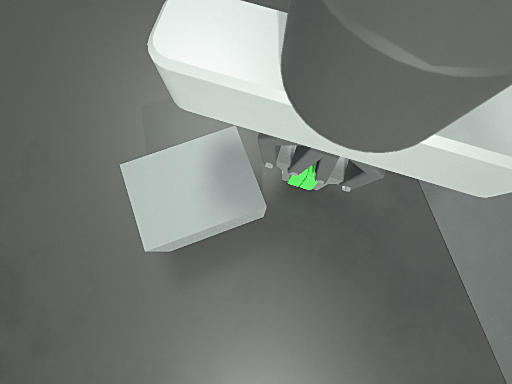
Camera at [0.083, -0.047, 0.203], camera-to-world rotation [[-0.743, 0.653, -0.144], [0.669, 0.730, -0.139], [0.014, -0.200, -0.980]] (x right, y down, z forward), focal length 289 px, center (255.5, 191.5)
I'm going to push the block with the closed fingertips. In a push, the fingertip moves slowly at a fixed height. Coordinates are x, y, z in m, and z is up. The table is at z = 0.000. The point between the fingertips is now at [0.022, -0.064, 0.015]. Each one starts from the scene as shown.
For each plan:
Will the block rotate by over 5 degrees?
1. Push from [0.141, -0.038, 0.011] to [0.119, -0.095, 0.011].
Yes.
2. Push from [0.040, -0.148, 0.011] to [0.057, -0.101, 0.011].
Yes.
